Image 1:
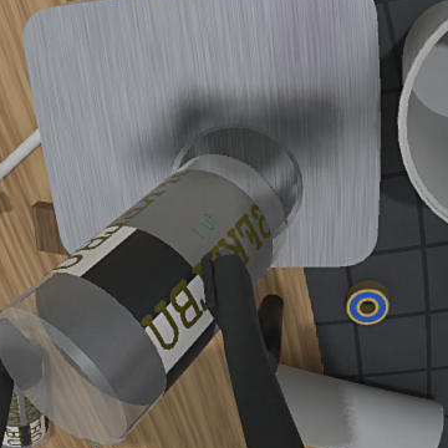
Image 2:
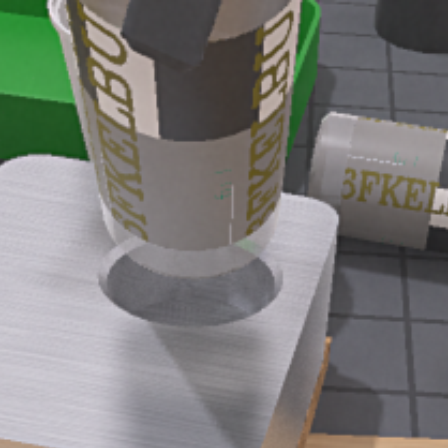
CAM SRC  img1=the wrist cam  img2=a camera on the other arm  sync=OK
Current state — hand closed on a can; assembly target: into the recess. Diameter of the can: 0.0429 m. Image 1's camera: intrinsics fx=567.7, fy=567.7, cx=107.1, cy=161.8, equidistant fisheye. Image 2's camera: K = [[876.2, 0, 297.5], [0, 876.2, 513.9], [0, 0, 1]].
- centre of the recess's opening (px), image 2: (191, 273)
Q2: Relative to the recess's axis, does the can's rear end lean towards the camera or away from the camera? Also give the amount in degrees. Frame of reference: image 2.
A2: towards, 23.5°
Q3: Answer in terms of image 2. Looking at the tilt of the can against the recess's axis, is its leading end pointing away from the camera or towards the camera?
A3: away
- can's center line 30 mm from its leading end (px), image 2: (188, 117)
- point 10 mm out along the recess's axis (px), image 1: (233, 200)
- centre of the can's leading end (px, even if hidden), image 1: (230, 211)
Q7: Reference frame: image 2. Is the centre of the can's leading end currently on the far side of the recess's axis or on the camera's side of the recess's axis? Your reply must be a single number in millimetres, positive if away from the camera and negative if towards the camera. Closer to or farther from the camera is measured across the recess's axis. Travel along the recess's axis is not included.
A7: 0.0
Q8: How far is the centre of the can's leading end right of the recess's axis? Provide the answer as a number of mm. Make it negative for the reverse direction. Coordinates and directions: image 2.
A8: 0.4
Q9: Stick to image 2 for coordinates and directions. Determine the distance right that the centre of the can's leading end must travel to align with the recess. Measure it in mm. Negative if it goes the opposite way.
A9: -0.4
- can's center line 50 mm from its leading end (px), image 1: (139, 301)
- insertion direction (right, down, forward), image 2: [-0.07, 0.69, 0.72]
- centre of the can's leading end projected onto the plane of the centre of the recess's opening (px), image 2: (193, 273)
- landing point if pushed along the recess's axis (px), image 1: (236, 189)
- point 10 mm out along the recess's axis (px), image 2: (190, 238)
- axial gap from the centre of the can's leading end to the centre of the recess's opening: 17.7 mm
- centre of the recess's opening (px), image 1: (236, 188)
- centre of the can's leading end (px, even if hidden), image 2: (192, 210)
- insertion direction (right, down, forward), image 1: [0.31, -0.36, 0.88]
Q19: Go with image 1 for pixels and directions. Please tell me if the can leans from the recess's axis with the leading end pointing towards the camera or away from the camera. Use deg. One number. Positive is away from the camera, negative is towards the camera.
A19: -13.1
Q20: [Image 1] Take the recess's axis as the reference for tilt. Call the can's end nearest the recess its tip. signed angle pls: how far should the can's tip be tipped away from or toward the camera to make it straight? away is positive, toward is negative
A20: +13.1°
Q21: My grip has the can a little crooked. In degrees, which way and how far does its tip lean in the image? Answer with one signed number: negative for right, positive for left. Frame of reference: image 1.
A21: -19.7°
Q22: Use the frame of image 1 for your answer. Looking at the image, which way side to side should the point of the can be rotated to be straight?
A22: Left
